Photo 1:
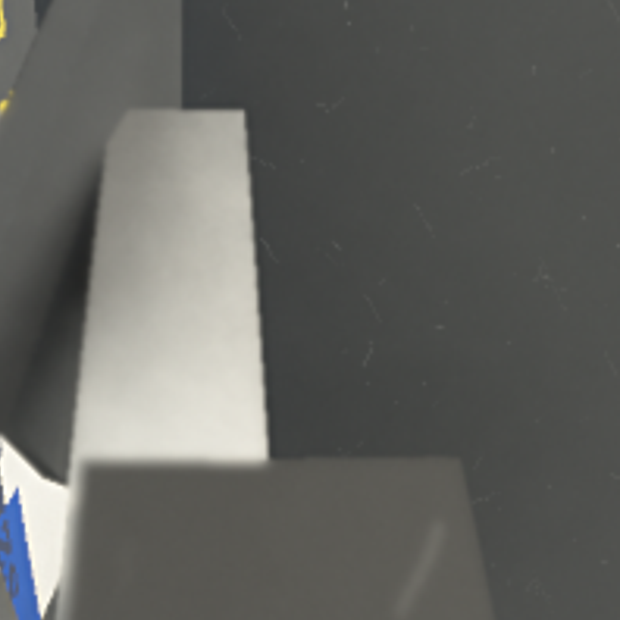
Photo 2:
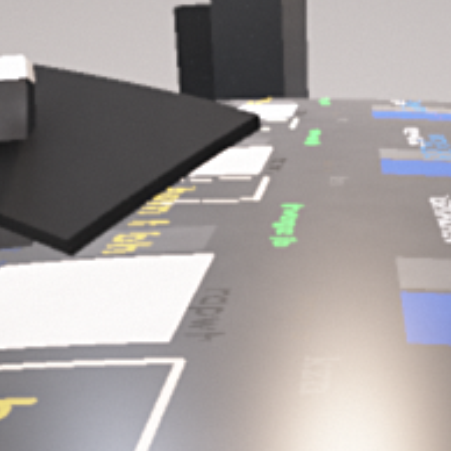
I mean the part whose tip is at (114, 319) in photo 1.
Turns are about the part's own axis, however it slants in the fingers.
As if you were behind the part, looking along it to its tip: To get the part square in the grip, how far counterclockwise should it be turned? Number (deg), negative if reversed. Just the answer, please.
18

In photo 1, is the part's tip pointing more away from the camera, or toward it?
away
